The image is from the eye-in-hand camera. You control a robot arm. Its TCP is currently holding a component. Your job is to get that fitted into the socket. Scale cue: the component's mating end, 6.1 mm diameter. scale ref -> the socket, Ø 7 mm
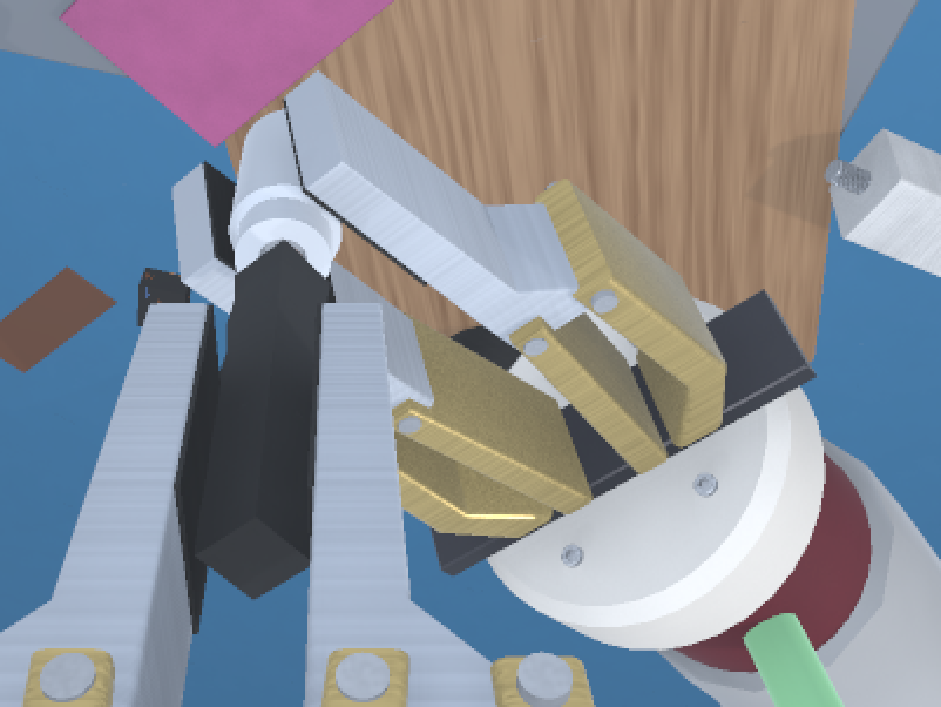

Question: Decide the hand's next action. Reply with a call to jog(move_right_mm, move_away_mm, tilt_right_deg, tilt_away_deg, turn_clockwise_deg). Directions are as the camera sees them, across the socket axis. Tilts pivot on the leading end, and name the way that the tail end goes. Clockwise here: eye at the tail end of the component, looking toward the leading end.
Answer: jog(-0.3, -0.1, 0, 0, 0)
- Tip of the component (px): (284, 260)
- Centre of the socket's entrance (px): (282, 259)
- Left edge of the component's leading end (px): (264, 258)
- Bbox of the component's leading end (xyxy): [264, 244, 303, 277]
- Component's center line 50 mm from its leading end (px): (261, 490)
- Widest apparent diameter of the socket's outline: 45 px
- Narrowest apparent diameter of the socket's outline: 37 px
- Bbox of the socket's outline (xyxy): [260, 240, 305, 278]
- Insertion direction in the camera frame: [0.00, -0.57, 0.82]
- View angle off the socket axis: 34°
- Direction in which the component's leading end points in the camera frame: [0.00, -0.56, 0.83]
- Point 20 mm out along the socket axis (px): (274, 337)

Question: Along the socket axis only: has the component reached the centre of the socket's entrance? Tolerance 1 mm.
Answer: Yes
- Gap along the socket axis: 0 mm
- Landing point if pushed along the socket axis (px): (284, 260)
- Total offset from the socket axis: 0 mm
